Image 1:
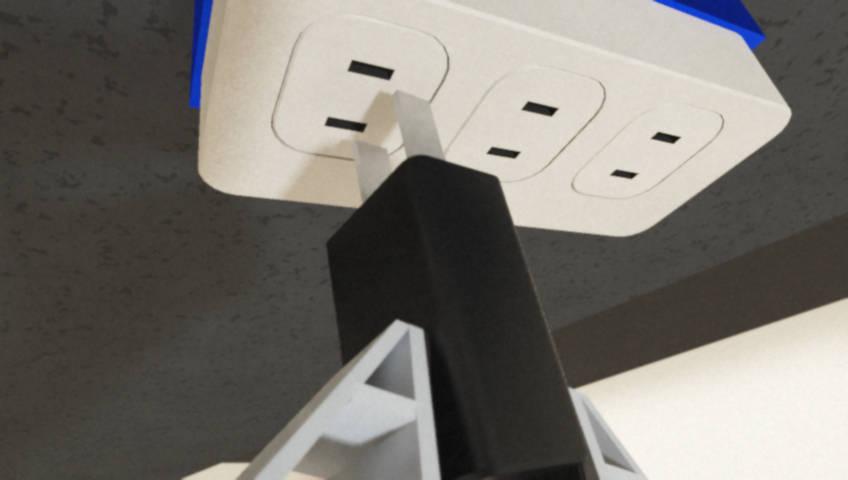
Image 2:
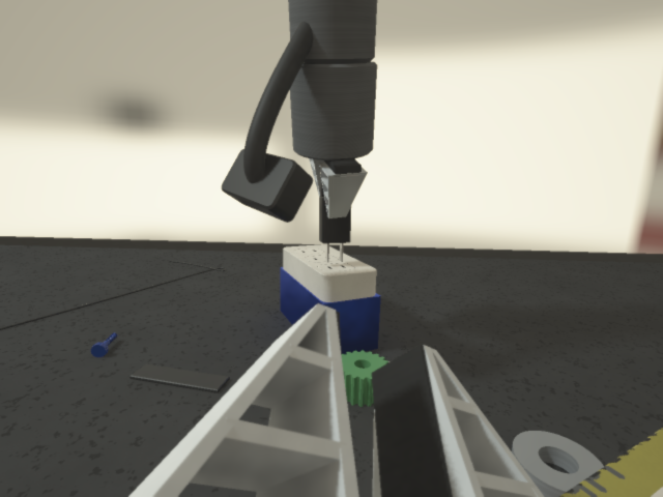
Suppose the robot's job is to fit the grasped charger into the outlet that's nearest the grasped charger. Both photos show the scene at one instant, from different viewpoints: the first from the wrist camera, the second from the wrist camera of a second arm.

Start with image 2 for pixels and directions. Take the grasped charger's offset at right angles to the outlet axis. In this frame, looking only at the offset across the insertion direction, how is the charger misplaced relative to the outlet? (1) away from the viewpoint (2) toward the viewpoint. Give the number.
1
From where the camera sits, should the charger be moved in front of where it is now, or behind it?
in front
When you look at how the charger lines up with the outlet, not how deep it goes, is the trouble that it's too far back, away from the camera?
Yes
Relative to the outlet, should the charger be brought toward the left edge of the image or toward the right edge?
It should be brought toward the right edge.
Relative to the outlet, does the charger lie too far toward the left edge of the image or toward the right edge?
It lies too far toward the left edge.
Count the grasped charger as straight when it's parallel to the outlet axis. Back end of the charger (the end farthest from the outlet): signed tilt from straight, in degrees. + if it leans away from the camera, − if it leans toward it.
2°
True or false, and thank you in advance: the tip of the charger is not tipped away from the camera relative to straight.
True
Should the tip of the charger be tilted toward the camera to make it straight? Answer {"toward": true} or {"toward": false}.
{"toward": false}
